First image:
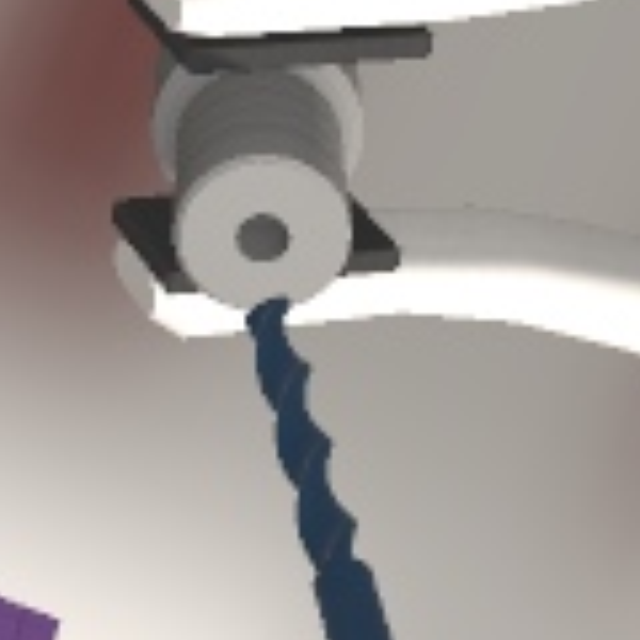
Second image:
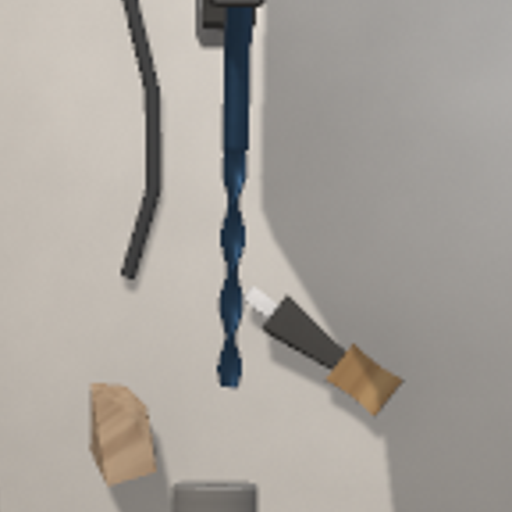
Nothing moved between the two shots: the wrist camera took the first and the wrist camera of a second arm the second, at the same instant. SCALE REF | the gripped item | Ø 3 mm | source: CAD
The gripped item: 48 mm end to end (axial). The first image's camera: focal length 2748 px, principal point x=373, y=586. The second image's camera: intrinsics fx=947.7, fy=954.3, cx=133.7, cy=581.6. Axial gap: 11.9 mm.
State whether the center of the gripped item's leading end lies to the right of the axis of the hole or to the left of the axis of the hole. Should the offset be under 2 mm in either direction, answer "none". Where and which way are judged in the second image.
none
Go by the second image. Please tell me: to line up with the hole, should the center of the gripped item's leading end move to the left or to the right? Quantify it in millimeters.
Left, 1.5 mm
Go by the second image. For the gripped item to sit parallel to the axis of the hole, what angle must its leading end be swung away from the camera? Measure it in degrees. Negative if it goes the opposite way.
-7
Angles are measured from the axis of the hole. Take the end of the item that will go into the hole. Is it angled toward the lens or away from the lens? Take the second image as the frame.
Away from the lens
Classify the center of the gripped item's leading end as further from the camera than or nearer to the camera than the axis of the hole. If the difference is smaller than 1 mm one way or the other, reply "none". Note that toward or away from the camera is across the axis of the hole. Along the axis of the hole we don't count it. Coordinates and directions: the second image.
none
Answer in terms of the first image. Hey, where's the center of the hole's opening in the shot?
x=262, y=238
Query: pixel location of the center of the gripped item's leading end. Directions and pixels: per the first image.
x=267, y=311
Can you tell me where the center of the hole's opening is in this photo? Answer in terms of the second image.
x=215, y=483
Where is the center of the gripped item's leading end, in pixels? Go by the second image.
x=229, y=386
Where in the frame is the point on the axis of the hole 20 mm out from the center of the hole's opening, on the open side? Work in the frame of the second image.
x=217, y=318
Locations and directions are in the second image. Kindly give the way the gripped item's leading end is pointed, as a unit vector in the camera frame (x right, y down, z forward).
[0.00, 0.96, 0.29]
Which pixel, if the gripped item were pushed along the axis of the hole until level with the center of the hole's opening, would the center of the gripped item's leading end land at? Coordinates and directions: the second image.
x=227, y=483
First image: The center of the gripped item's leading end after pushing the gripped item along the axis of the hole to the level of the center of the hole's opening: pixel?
x=263, y=215
